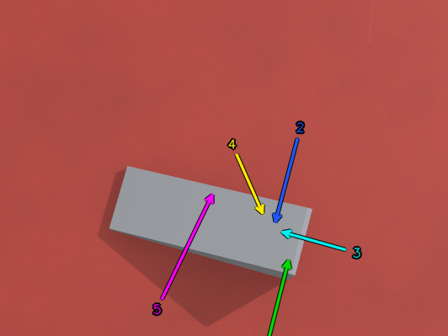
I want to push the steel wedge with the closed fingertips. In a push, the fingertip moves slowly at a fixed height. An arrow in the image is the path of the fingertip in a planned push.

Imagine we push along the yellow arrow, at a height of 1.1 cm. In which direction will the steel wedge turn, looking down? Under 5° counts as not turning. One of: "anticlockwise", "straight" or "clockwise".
clockwise
